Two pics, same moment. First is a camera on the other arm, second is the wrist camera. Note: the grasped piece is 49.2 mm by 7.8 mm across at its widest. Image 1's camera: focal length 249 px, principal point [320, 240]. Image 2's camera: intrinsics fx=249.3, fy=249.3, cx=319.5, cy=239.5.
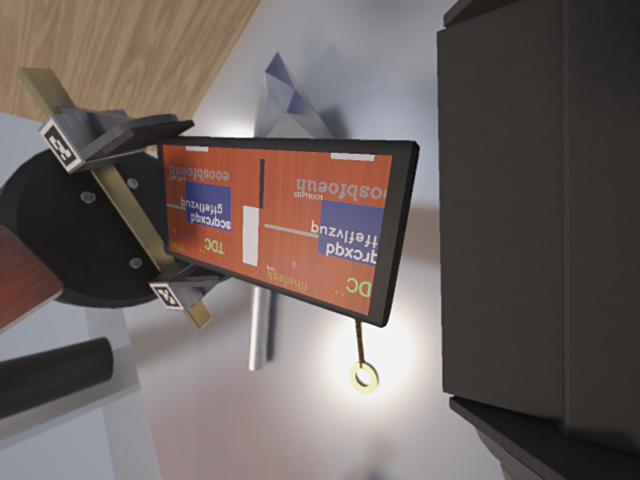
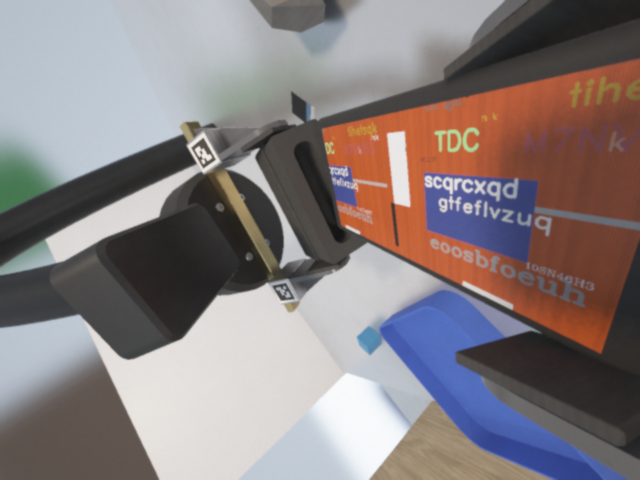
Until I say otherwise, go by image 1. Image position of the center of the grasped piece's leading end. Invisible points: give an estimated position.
[402, 243]
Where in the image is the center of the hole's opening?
[443, 217]
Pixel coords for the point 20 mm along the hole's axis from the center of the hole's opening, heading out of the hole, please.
[358, 222]
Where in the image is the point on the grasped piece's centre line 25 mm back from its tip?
[316, 226]
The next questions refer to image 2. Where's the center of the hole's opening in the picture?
[324, 194]
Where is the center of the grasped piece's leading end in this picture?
[334, 177]
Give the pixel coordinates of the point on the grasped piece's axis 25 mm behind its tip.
[367, 182]
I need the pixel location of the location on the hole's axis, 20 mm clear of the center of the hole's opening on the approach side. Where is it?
[344, 190]
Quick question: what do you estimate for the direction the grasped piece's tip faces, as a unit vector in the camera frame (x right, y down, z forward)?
[-0.41, -0.29, 0.86]
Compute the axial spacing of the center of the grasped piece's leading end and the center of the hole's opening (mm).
9.8
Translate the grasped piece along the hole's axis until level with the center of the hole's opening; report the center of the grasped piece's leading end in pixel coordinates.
[326, 180]
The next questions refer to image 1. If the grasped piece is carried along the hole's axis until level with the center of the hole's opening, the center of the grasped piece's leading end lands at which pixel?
[444, 242]
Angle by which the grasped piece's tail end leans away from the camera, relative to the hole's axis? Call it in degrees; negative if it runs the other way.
-3
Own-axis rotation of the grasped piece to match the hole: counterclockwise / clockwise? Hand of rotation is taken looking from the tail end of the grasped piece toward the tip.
Counterclockwise
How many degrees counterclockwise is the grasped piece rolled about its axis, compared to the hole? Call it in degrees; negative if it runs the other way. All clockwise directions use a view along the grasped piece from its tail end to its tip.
-8
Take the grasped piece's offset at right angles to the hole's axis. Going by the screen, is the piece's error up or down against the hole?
The error is down on the screen.
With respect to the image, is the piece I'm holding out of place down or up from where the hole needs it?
down
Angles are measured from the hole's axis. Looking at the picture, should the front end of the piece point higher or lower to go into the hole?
higher
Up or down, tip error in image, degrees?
Down 12°
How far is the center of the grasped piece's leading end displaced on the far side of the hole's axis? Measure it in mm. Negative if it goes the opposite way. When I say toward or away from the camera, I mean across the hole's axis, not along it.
3.7
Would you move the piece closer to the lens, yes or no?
Yes
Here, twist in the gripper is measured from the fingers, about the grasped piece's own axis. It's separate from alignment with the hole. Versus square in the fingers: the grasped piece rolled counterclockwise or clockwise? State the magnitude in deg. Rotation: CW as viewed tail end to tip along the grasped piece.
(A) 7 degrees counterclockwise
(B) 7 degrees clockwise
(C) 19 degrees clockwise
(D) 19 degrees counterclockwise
D
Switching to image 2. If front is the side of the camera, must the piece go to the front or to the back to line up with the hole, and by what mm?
To the front, 2.4 mm.
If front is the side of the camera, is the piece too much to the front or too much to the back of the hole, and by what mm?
Too much to the back, 2.4 mm.
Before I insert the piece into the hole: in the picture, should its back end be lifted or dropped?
Lifted
